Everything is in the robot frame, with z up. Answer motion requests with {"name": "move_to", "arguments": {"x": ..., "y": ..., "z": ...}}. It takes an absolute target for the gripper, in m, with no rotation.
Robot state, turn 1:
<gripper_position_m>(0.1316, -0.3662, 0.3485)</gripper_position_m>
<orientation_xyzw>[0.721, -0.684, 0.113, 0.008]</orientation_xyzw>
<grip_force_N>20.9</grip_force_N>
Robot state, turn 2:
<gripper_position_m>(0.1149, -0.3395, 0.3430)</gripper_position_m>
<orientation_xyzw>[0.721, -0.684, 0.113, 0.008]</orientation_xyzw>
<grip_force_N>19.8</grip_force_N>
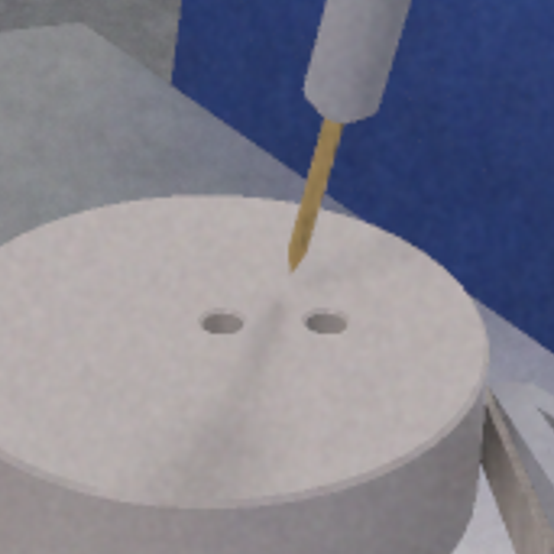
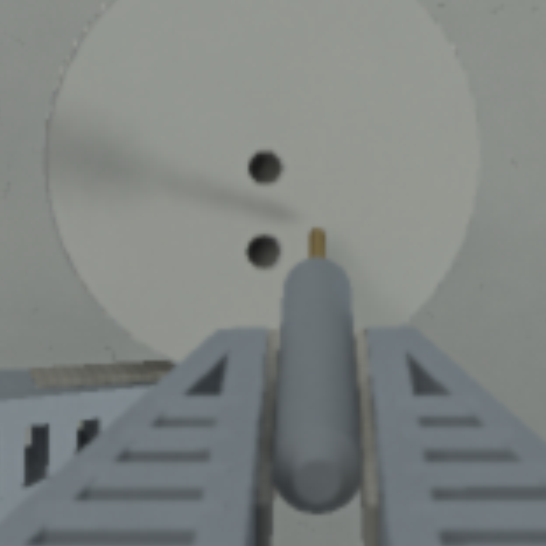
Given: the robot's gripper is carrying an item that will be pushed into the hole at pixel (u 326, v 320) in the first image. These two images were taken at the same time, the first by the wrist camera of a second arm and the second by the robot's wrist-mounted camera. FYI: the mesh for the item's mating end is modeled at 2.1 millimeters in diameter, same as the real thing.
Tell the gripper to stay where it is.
{"name": "move_to", "arguments": {"x": 0.1149, "y": -0.3395, "z": 0.3430}}
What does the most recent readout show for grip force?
19.8 N
